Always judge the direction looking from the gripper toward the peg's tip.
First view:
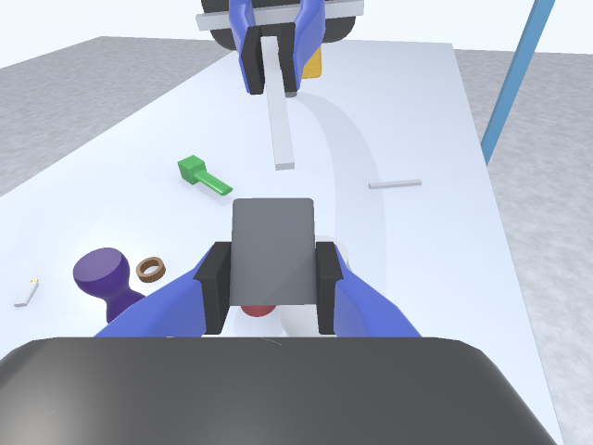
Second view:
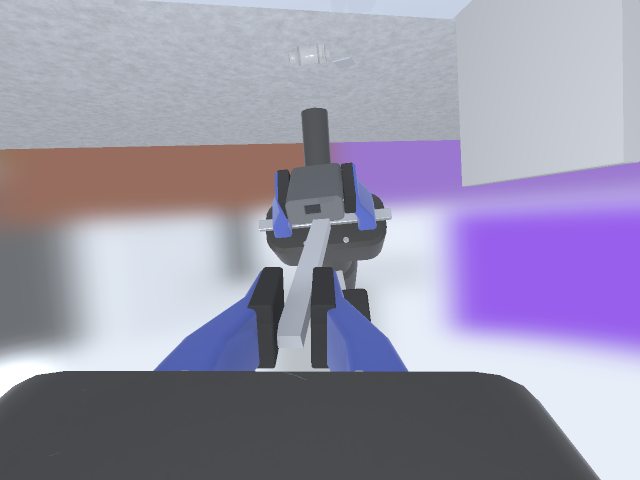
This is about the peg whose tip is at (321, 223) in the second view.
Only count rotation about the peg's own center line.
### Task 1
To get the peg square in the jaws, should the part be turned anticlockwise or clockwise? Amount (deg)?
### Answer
8° clockwise
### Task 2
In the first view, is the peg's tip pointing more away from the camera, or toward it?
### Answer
Toward
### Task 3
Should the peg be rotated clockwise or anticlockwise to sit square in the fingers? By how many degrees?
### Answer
8° clockwise
